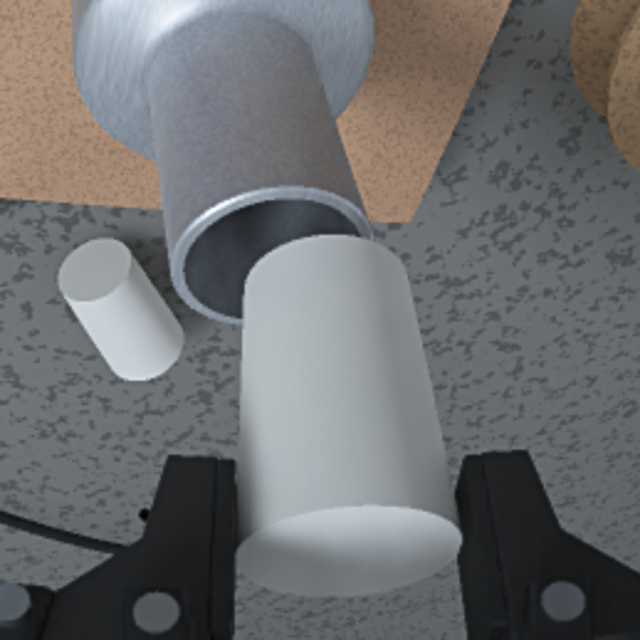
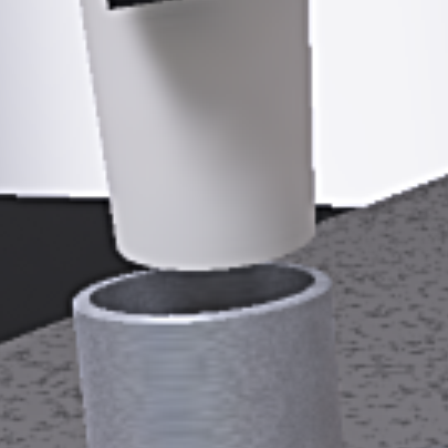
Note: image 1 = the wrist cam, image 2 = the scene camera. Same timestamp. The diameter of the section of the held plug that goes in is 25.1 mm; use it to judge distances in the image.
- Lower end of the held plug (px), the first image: (326, 290)
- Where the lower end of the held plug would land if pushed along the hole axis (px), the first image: (319, 266)
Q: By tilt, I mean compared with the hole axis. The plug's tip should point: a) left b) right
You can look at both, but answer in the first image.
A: a
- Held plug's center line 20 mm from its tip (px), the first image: (336, 407)
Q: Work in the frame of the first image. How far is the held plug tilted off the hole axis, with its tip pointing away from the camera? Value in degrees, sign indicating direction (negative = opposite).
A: 2
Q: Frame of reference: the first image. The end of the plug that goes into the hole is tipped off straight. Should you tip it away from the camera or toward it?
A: toward
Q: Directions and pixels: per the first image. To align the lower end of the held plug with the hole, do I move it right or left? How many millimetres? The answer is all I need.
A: 6.3 mm left
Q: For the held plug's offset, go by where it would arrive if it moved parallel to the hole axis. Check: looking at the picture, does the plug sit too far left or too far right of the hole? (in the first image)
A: Too far right
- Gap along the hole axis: 4.6 mm
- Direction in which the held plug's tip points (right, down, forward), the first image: [-0.03, -0.62, 0.78]
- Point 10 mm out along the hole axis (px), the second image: (194, 201)
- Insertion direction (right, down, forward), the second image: [0.07, 0.97, 0.24]
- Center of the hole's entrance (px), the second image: (202, 287)
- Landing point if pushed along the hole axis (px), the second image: (220, 274)
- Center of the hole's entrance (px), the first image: (273, 263)
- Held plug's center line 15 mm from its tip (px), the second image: (205, 111)
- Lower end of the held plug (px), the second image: (216, 235)
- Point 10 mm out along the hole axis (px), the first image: (286, 317)
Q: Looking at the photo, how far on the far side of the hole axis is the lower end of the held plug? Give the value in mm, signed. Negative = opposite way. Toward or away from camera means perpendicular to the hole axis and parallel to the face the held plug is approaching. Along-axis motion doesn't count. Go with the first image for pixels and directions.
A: 3.3
